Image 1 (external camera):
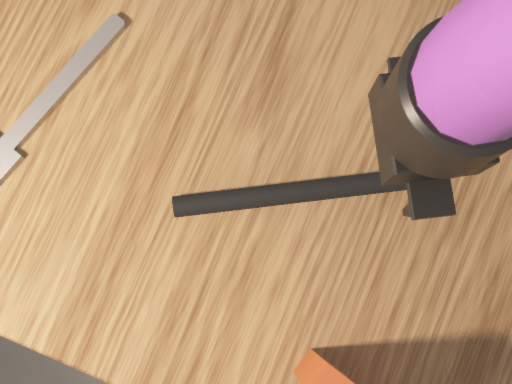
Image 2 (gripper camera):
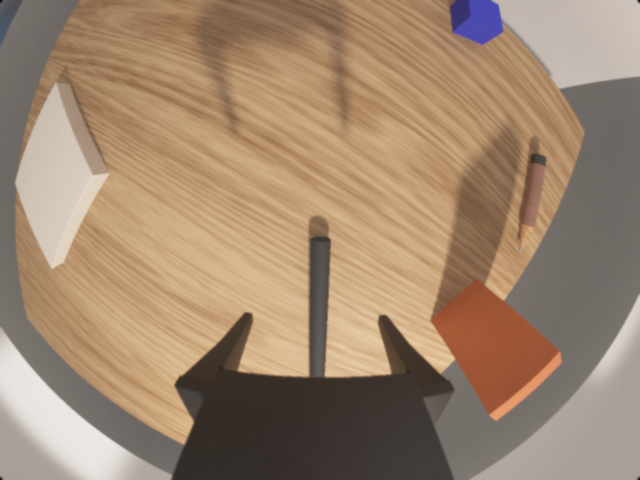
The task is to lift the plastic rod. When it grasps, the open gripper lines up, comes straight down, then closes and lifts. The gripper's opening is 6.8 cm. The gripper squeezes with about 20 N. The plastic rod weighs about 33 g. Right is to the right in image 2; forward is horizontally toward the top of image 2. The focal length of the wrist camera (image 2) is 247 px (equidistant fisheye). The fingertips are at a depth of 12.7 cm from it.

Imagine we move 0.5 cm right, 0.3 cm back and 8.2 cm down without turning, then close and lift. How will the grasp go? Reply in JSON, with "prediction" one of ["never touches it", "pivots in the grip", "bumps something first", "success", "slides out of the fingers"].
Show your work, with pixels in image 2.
Open fingertips: (282, 264) and (362, 266)
Their height above the table: 0.6 cm
Way in: clear.
The fingers overlap it by 1.0 cm from their tips.
Width at the pads: 1.5 cm
Once gripped, the pads press on it head-on.
Weight: about 33 g
Center of mass: (318, 329), 6.5 cm horizontally from the middle of where it's gripped
The pads can hold that.
Answer: {"prediction": "success"}

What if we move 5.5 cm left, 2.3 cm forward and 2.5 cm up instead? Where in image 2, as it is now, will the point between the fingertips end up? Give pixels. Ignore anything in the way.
(189, 302)

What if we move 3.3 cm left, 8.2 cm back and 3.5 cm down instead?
(277, 373)

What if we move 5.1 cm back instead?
(316, 382)

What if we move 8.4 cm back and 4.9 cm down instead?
(316, 364)

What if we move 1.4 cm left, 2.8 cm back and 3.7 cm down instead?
(296, 322)

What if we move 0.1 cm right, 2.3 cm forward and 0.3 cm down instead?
(317, 279)

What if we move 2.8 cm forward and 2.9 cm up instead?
(314, 303)

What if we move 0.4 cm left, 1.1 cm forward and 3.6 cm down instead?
(310, 273)
